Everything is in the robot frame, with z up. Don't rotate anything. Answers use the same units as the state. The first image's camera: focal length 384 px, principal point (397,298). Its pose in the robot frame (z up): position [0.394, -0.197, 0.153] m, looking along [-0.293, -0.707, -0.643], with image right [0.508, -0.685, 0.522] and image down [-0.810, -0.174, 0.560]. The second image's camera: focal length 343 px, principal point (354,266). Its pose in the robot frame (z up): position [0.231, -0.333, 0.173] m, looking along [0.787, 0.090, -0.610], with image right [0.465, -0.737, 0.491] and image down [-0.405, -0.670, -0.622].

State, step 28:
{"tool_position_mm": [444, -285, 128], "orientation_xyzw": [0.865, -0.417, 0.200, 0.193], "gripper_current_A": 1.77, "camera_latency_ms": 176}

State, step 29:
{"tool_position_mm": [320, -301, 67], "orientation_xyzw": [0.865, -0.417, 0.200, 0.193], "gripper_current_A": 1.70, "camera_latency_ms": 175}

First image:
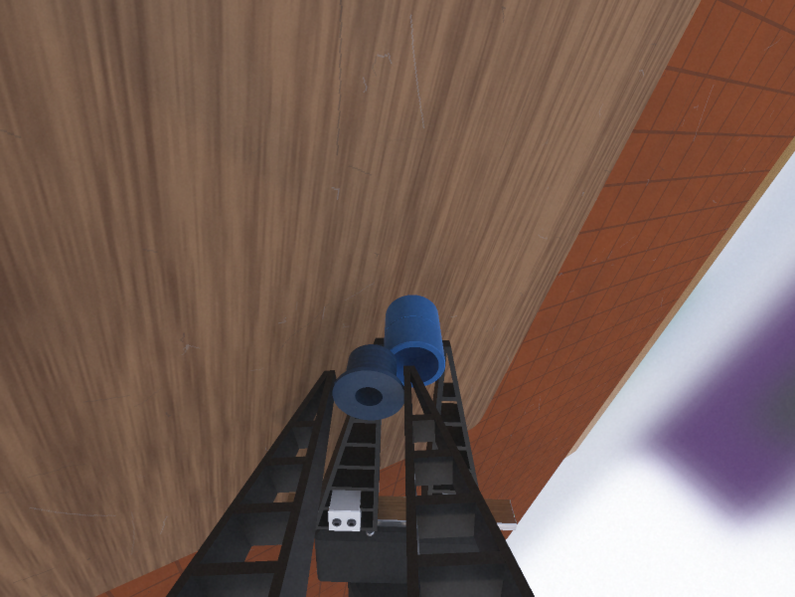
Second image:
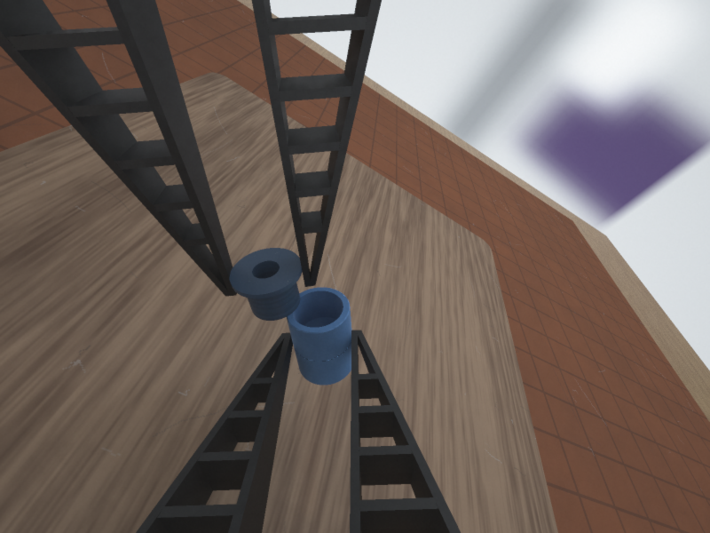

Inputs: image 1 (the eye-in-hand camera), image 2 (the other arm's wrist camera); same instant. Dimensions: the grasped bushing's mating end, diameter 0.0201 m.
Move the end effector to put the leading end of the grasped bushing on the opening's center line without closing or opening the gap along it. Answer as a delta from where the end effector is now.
[6, -14, 9]
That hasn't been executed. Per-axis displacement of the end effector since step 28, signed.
[-124, -16, -61]
